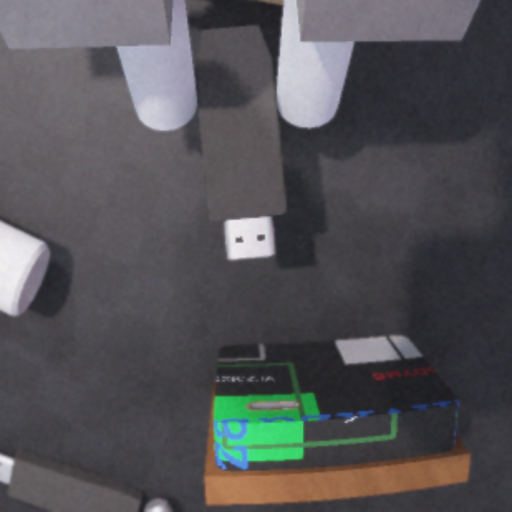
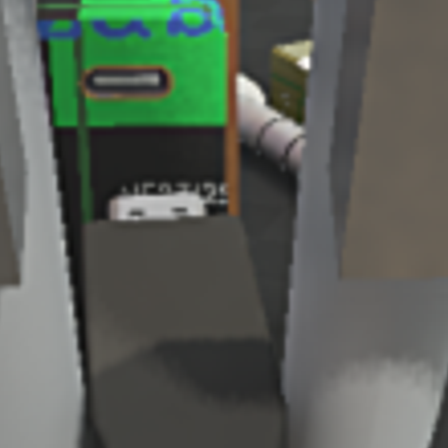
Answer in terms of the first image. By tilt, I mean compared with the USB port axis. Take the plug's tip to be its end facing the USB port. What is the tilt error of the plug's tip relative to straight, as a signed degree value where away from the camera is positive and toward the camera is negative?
-4.6°

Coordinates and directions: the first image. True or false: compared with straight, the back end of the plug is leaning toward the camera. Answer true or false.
false

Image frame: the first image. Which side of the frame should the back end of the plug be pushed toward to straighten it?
Right

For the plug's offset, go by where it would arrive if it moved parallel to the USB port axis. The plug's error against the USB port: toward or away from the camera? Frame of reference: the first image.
Away

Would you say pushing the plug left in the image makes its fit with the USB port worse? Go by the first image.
Yes

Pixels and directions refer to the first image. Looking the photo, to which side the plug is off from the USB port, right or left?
Left
